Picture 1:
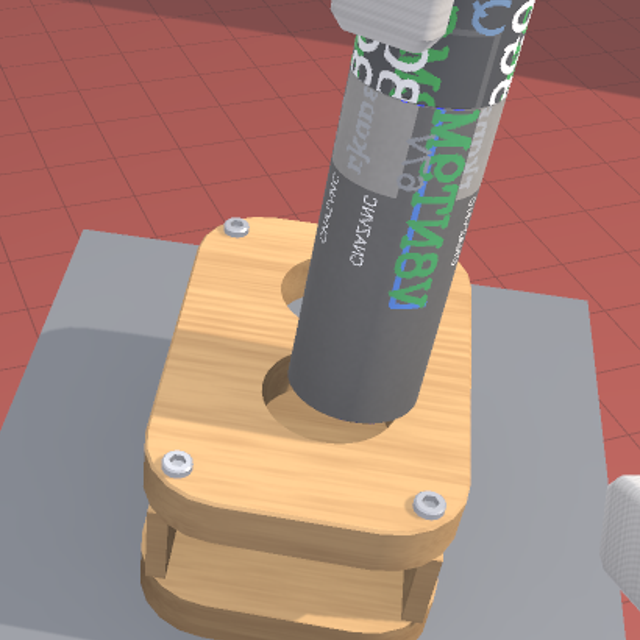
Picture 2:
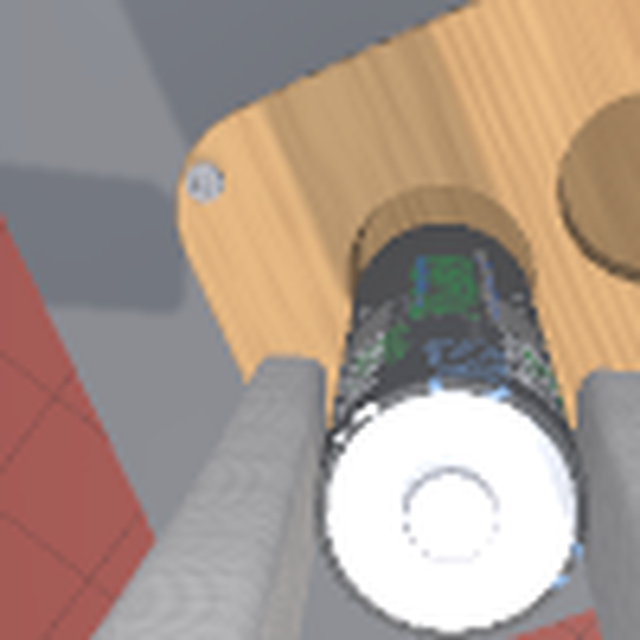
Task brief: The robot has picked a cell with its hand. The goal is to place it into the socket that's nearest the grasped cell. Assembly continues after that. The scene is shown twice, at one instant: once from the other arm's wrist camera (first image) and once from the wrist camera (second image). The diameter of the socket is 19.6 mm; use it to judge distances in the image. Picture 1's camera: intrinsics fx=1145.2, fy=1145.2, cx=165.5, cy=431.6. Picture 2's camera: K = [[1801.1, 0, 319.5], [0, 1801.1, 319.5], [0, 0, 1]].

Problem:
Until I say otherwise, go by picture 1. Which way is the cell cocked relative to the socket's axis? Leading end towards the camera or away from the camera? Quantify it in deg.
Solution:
towards, 7°
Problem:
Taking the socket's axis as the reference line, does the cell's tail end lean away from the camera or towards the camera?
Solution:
away
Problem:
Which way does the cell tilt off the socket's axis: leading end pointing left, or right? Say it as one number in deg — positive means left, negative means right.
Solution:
2
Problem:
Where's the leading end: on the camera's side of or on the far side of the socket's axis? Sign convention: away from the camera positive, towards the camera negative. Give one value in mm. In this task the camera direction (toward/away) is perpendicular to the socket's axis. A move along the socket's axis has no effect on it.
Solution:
-0.5
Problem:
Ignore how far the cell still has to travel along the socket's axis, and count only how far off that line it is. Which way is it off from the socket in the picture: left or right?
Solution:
Right
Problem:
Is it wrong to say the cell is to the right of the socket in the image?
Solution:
No
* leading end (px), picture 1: [352, 384]
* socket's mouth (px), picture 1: [330, 394]
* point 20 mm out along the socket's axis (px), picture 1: [351, 283]
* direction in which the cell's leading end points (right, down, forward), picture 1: [-0.10, 0.78, 0.62]
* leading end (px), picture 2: [442, 310]
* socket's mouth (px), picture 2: [441, 278]
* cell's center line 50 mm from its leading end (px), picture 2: [448, 449]
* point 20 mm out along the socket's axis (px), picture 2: [414, 322]
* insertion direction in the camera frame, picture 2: [0.19, -0.23, 0.96]
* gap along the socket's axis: 3.0 mm
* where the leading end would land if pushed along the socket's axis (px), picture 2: [446, 304]
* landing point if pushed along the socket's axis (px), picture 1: [349, 400]
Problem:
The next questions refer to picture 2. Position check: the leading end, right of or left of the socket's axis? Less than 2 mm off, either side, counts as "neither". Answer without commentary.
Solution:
neither
